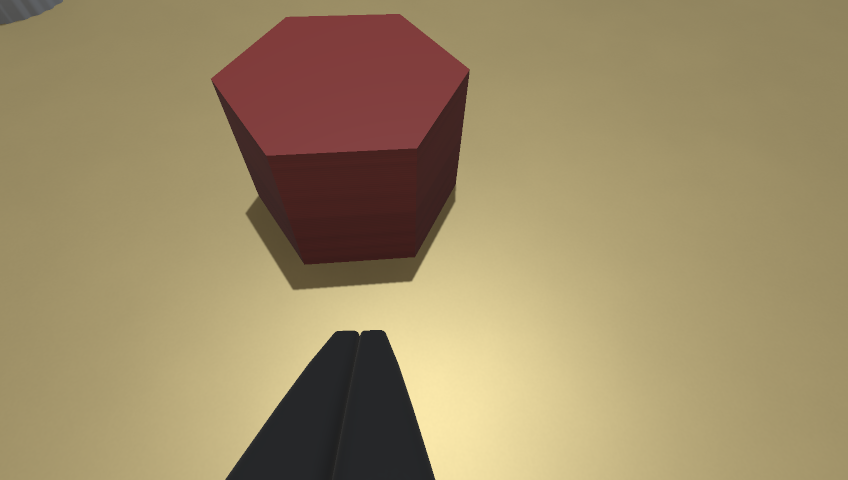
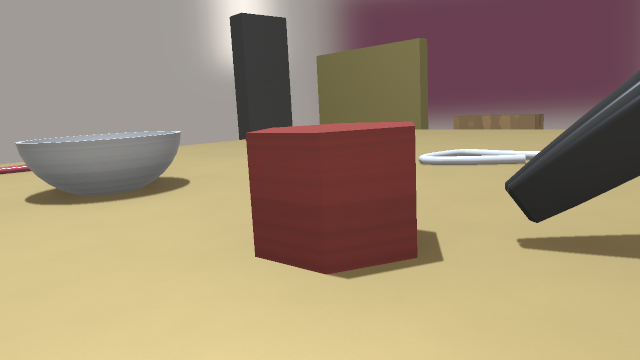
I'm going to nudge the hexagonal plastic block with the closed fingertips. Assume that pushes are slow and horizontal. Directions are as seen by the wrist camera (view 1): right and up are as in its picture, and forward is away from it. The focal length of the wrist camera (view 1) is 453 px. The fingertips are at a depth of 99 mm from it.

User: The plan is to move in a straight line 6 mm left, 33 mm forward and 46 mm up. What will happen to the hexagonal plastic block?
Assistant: It slides along with almost no turn.

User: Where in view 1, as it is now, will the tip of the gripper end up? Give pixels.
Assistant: (357, 169)

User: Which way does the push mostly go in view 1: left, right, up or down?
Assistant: up

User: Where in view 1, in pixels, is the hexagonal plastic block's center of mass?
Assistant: (352, 139)
